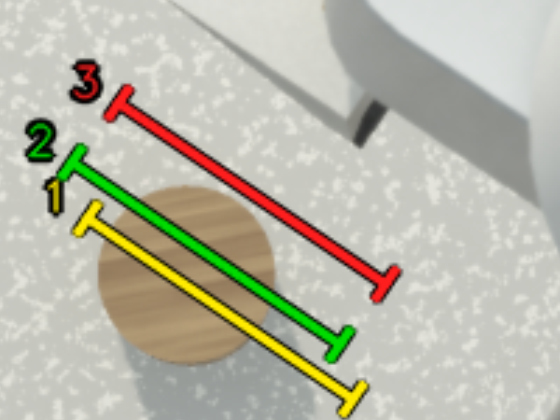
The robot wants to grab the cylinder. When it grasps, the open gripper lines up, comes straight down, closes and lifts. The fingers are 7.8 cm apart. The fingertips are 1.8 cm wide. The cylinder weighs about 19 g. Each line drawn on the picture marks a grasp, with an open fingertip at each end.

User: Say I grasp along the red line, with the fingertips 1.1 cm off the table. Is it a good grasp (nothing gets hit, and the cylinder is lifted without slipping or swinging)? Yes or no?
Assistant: No
